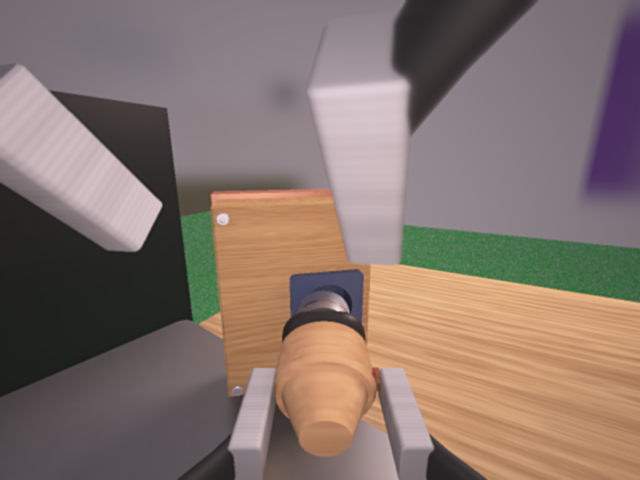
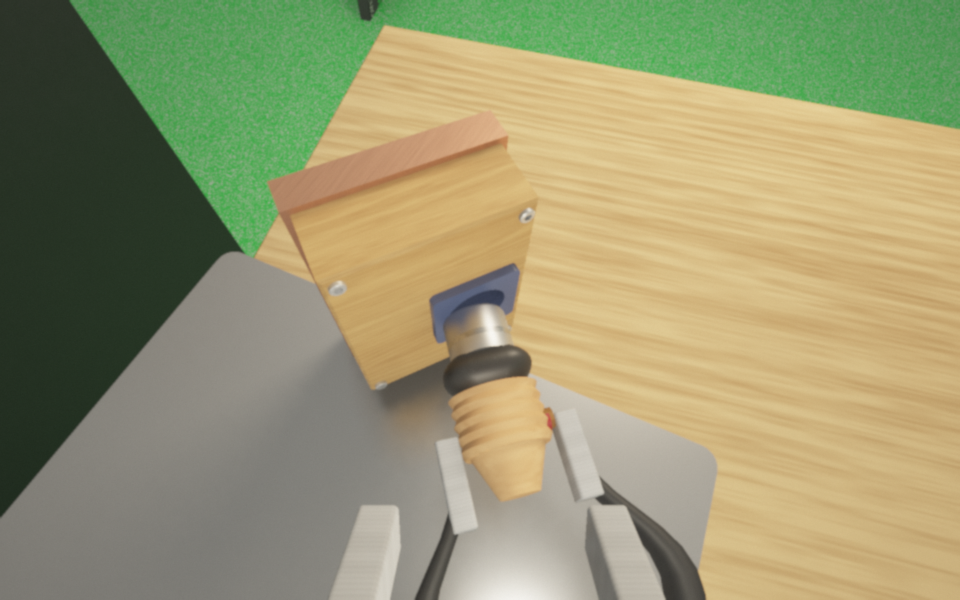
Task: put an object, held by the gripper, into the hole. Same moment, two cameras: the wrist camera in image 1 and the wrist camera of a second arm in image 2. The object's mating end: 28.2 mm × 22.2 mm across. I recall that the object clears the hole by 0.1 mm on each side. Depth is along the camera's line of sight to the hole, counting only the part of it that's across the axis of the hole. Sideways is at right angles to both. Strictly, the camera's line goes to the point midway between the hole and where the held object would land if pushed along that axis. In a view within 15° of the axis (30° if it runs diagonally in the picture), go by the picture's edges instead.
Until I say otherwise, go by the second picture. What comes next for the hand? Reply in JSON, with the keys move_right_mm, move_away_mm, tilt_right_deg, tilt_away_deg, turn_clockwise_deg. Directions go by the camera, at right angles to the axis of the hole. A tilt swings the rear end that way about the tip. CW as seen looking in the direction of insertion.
{"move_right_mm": 3.5, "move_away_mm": 0.1, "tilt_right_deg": 12, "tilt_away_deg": 3, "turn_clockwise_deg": 0}
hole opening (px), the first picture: (327, 308)
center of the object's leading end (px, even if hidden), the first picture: (323, 313)
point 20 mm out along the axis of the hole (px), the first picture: (337, 327)
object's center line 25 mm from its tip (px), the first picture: (323, 340)
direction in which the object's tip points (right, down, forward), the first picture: [0.00, -0.27, 0.96]
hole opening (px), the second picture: (476, 309)
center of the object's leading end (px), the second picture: (473, 318)
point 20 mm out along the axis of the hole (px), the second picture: (496, 346)
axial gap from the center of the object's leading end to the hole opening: 3.4 mm
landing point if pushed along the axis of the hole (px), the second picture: (469, 312)
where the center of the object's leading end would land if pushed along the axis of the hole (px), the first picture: (321, 310)
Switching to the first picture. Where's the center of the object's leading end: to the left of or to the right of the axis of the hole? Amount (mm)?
3.5 mm left
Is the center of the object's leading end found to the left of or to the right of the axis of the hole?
left
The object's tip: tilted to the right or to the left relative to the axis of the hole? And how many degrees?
11° right
